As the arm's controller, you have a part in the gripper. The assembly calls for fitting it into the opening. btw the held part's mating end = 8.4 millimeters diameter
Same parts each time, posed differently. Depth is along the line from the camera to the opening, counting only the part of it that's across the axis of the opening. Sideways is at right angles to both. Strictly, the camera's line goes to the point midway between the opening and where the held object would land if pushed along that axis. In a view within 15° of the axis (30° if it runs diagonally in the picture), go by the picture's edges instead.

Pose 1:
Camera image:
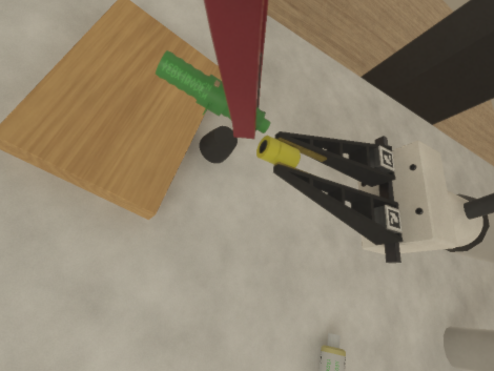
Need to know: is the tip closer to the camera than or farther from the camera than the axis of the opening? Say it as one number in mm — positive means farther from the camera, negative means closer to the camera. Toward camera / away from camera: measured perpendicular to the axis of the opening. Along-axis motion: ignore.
+4.4
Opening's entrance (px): [263, 146]

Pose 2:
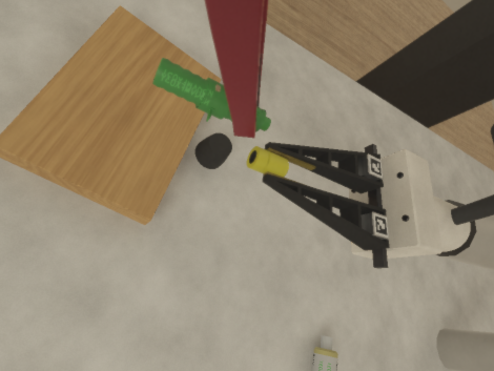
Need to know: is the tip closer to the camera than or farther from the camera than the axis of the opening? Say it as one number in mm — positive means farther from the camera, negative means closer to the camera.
-0.2
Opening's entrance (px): [252, 157]

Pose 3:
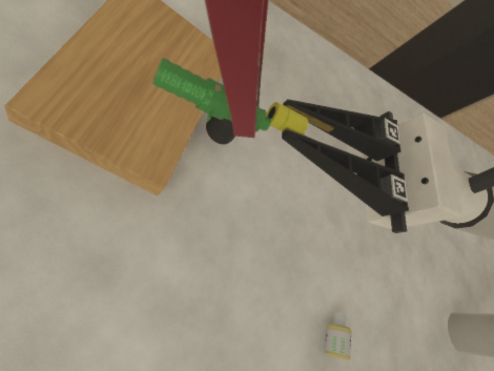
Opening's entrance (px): [271, 113]

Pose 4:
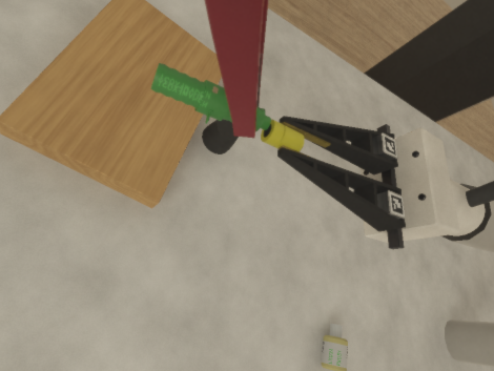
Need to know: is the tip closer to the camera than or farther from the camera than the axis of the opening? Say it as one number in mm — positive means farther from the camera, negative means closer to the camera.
+3.1
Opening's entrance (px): [267, 130]

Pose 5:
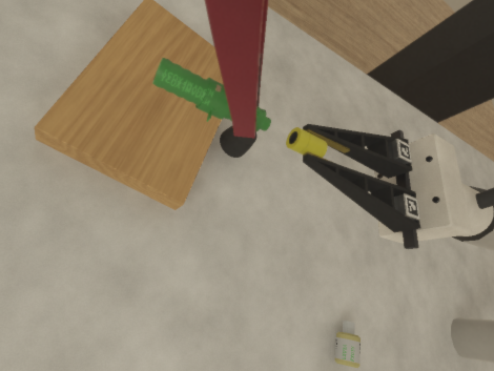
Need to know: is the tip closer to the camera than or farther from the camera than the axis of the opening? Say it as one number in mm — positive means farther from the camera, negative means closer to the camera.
0.0
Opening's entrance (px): [293, 137]
